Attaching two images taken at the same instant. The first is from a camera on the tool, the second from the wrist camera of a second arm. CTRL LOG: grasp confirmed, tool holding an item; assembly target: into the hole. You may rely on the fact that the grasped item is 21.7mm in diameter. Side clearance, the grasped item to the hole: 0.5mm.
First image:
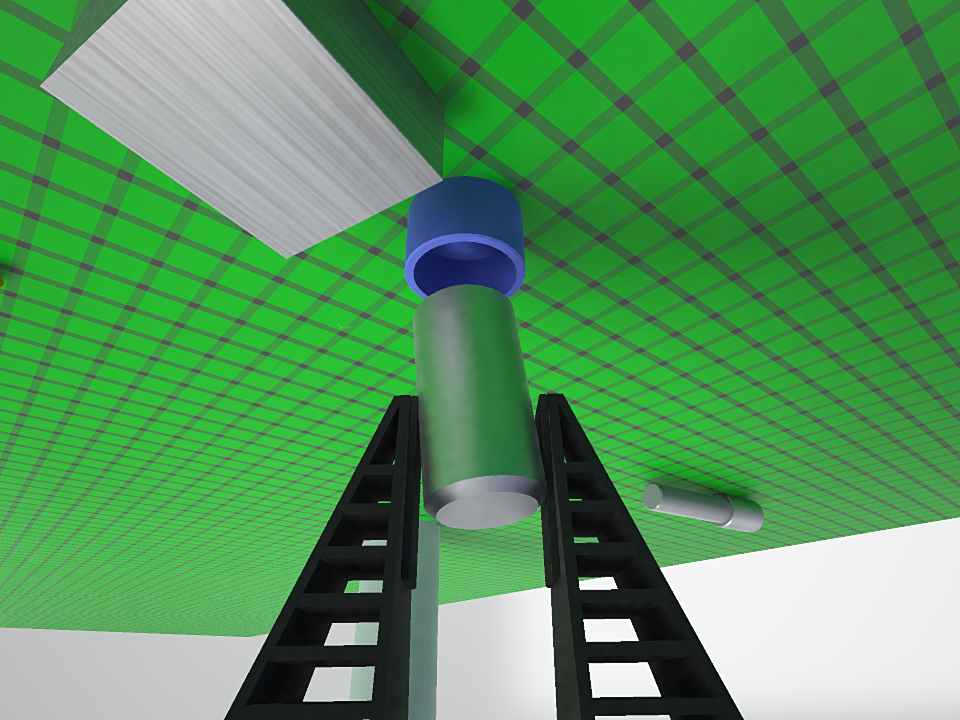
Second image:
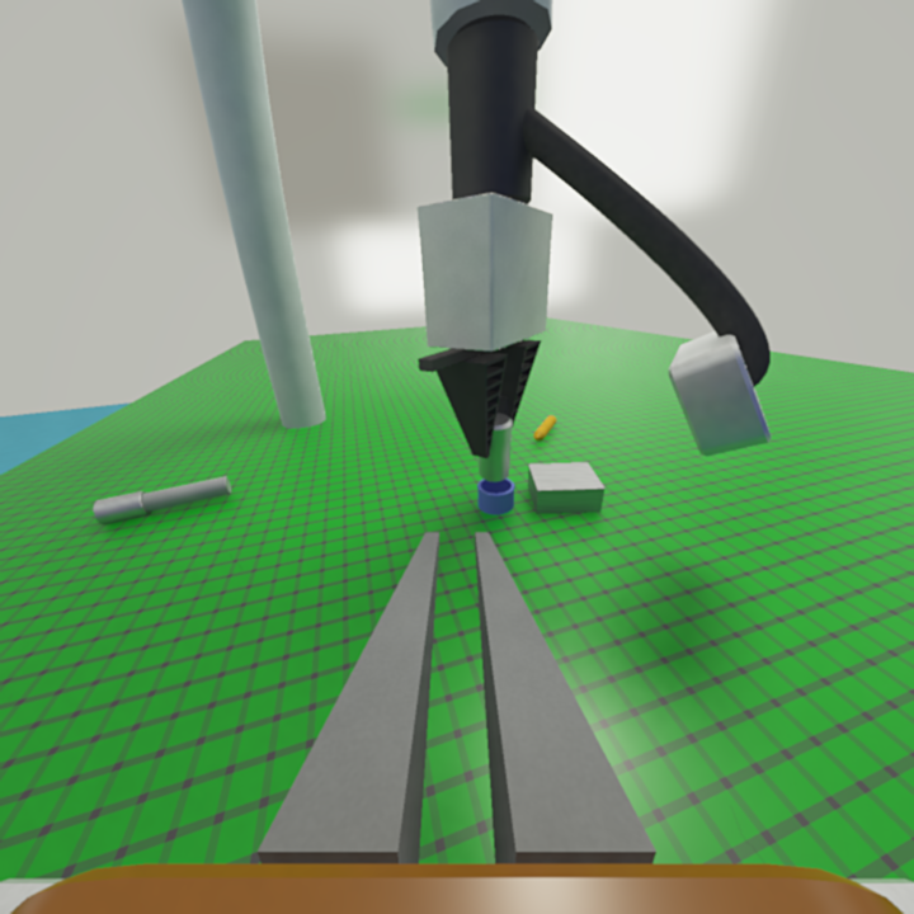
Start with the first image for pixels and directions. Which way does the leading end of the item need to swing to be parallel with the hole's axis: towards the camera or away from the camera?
Towards
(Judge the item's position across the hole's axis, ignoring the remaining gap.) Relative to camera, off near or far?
Far
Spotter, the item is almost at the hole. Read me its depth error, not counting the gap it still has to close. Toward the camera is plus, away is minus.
-2 mm
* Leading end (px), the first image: [463, 311]
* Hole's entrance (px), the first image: [465, 276]
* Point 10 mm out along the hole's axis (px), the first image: [465, 314]
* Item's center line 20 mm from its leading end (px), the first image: [472, 390]
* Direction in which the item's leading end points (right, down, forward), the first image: [-0.11, -0.82, 0.56]
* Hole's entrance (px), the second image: [495, 485]
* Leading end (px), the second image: [493, 474]
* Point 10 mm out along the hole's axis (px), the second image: [495, 473]
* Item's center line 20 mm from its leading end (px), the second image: [494, 451]
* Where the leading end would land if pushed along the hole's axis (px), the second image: [493, 484]
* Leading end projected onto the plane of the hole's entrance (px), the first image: [463, 282]
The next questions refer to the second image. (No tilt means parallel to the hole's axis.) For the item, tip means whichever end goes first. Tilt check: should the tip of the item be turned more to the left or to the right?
right
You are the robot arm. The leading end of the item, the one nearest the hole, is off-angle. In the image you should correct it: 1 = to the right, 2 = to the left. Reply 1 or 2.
1
